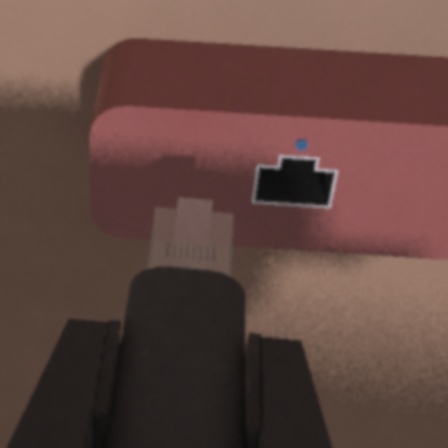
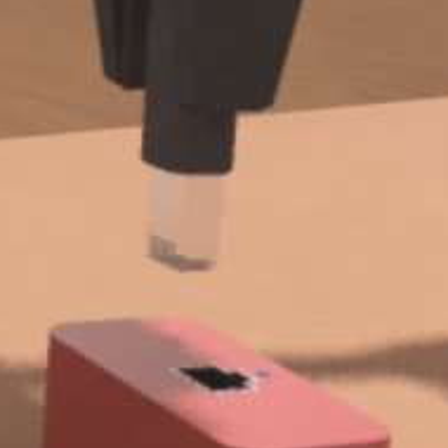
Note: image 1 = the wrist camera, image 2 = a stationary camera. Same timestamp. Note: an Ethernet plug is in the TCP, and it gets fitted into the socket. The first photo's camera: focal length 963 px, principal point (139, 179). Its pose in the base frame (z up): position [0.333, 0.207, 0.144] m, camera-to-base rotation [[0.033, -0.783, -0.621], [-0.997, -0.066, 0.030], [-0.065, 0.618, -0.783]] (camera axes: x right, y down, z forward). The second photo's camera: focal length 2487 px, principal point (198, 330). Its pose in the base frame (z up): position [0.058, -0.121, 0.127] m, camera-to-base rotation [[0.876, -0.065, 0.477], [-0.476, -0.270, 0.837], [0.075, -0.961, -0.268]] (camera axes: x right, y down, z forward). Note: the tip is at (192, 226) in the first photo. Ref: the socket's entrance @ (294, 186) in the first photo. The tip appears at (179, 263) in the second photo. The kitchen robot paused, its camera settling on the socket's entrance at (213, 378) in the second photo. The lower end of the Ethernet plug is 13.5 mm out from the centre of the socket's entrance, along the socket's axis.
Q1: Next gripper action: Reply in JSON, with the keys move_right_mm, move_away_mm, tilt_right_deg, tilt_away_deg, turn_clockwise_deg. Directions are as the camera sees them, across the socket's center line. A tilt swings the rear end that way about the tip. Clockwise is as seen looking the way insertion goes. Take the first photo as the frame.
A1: {"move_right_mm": 15.9, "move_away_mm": 3.9, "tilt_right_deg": 2, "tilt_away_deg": 1, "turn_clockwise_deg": 0}
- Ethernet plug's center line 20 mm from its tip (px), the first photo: (184, 322)
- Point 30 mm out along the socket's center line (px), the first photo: (307, 322)
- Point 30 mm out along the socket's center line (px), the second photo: (229, 182)
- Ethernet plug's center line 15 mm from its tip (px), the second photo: (186, 167)
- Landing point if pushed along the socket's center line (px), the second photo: (173, 347)
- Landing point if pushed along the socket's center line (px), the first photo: (194, 171)
